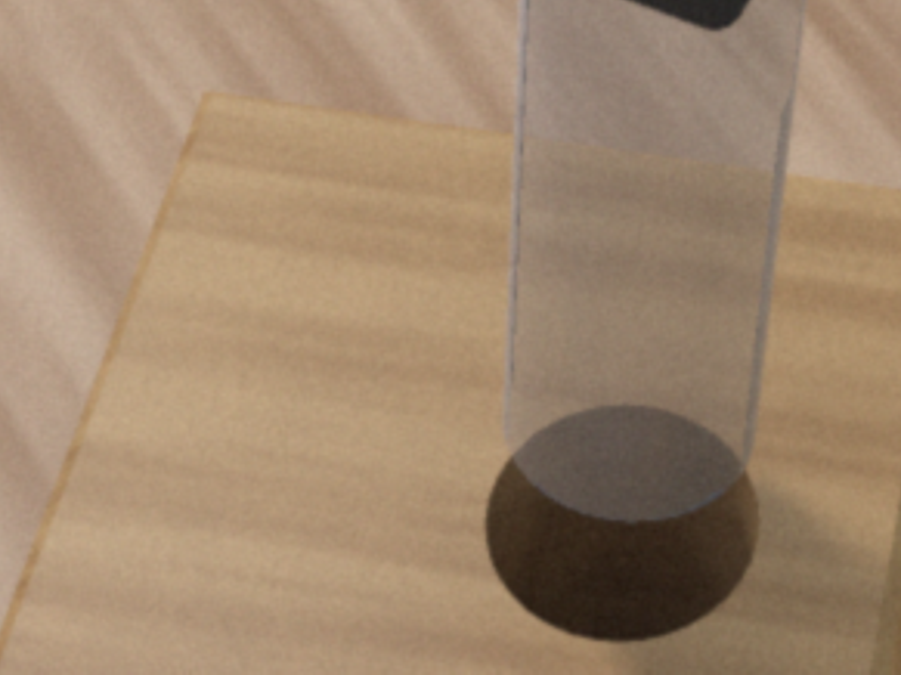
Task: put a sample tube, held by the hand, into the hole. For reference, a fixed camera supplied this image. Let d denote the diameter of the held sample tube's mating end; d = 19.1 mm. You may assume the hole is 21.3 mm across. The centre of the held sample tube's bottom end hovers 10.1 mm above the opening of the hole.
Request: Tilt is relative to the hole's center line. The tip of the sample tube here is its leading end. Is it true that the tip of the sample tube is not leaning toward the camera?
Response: No
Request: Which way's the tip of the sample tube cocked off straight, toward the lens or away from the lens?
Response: Toward
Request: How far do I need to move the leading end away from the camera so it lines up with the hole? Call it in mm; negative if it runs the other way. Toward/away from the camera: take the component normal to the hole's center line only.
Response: -1.5
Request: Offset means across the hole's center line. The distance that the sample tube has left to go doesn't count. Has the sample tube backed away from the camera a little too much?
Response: Yes
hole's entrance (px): [622, 520]
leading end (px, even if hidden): [629, 430]
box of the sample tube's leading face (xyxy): [515, 346, 742, 519]
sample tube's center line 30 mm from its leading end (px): [651, 142]
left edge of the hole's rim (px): [485, 528]
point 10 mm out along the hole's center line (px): [618, 448]
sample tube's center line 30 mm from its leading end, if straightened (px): [616, 186]
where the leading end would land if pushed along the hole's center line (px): [632, 503]
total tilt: 9 degrees
